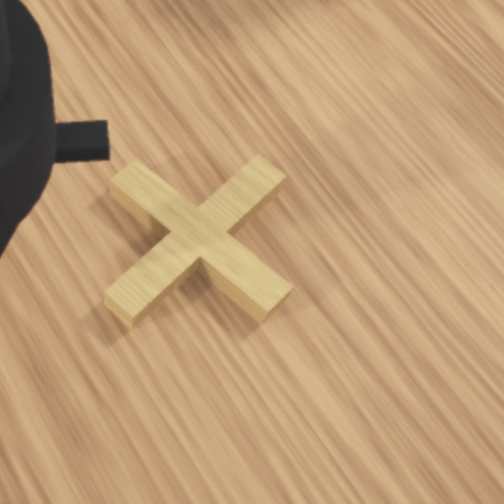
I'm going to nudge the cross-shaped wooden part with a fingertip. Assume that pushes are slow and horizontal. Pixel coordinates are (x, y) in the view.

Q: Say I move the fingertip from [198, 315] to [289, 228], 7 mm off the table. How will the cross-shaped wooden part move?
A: It slides, and turns counterclockwise by about 50° (seen from above).
